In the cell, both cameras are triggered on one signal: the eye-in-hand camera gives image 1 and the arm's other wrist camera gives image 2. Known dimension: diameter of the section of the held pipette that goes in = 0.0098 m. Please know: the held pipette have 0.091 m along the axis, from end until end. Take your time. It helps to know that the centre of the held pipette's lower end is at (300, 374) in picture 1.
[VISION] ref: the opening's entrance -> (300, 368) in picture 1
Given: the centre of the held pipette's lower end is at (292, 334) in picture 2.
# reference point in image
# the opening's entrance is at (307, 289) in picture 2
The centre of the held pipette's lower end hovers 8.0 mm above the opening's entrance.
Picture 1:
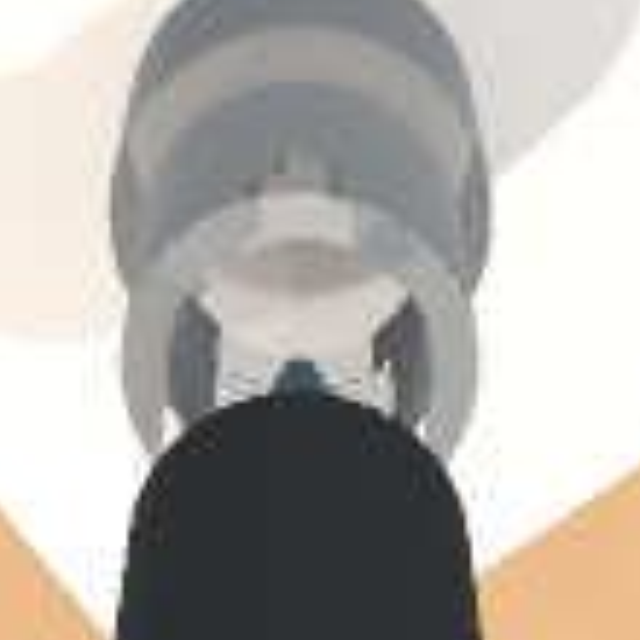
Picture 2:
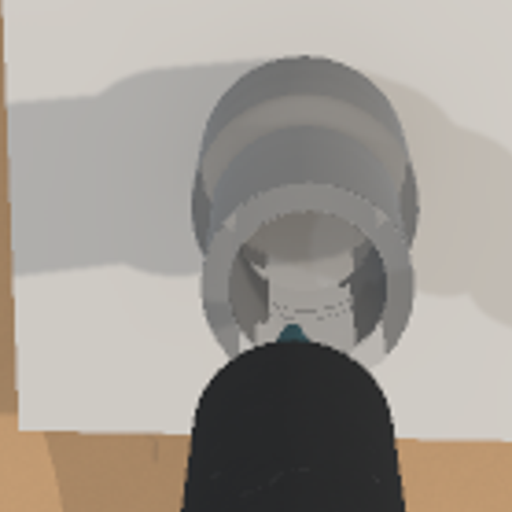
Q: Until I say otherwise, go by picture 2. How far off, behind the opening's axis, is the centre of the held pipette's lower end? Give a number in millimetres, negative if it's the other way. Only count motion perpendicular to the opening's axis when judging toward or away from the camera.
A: +1.8
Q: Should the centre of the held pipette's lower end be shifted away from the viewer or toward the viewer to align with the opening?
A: Toward
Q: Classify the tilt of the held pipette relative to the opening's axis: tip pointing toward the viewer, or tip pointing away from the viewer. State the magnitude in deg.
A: 0 deg
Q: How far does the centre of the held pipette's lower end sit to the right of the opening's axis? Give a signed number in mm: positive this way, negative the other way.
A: -1.5
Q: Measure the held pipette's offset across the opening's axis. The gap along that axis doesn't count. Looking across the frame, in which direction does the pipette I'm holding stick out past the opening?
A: To the left.
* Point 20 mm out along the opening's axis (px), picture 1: (299, 495)
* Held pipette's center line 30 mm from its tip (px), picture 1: (298, 589)
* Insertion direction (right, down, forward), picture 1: [0.00, -0.41, 0.91]
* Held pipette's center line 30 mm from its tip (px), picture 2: (293, 456)
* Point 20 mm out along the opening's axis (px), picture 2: (310, 357)
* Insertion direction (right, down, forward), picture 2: [0.00, -0.41, 0.91]
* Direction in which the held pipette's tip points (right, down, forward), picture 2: [0.00, -0.41, 0.91]
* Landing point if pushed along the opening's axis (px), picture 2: (292, 307)
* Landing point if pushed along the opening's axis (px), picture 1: (300, 328)
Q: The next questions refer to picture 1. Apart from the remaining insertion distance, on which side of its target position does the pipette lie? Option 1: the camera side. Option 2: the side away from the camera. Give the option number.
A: 1
